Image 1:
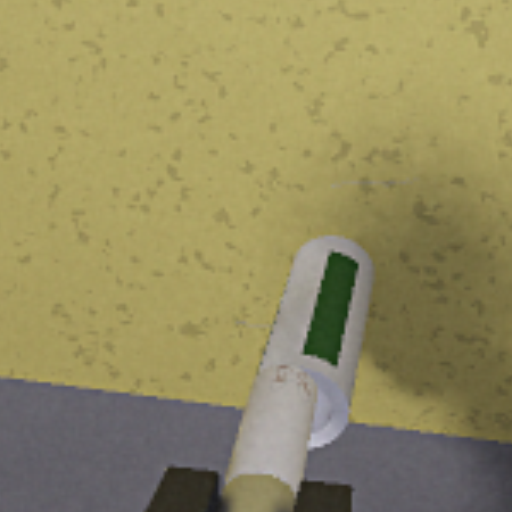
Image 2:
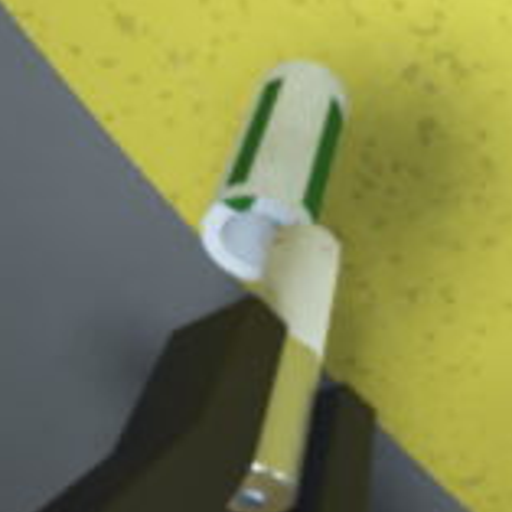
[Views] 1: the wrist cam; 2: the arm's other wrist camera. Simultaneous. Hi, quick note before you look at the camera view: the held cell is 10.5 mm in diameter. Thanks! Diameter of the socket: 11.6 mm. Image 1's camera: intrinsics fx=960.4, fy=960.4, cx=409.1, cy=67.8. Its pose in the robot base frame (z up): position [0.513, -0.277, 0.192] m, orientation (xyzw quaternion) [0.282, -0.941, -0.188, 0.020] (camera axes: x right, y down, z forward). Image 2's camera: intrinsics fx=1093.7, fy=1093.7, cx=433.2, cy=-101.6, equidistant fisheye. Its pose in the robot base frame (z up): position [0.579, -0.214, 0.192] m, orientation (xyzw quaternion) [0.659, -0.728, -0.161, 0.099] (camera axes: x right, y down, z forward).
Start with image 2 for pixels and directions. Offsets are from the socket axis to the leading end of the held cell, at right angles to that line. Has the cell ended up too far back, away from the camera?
No
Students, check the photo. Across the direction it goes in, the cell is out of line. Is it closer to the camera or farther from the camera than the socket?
Closer
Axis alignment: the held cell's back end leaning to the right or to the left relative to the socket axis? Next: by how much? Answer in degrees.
2° right
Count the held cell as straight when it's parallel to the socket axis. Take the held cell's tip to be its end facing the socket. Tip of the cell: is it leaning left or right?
Left.
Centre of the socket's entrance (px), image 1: (298, 408)
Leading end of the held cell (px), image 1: (284, 390)
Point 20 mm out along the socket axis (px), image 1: (275, 499)
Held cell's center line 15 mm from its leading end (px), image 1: (268, 461)
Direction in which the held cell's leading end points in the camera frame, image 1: [0.03, -0.37, 0.93]
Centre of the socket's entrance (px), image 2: (256, 240)
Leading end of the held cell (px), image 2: (304, 248)
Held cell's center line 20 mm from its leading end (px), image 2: (282, 347)
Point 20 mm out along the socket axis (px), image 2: (228, 326)
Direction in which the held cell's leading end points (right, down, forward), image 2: [0.05, -0.39, 0.92]
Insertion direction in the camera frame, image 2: [0.07, -0.36, 0.93]
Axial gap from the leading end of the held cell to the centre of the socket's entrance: 10.4 mm
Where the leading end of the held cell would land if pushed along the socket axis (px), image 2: (315, 205)
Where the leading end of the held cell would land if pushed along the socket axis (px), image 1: (296, 348)
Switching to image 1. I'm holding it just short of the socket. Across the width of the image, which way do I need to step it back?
To the right.
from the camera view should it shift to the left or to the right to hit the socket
to the right
